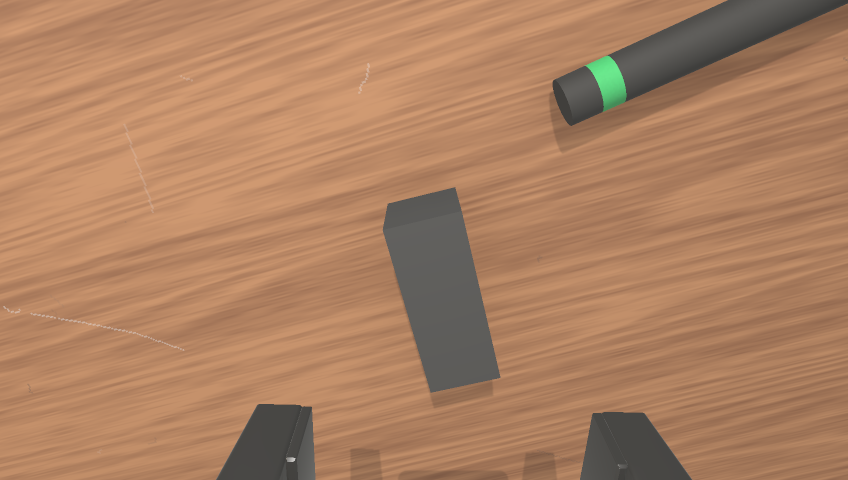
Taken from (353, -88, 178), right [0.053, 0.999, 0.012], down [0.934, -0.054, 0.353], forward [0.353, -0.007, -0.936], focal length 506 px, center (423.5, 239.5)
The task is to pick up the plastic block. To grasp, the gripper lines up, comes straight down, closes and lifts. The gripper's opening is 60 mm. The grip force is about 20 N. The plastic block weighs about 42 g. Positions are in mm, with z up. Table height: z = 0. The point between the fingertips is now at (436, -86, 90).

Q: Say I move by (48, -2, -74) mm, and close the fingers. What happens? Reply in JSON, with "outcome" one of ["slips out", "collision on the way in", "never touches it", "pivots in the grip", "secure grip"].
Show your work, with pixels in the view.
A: Open fingertips: (361, 404) and (513, 408)
Their height above the table: 16 mm
Way in: clear.
Between the pads: nothing. They close 6 mm to the side of it.
Answer: {"outcome": "never touches it"}
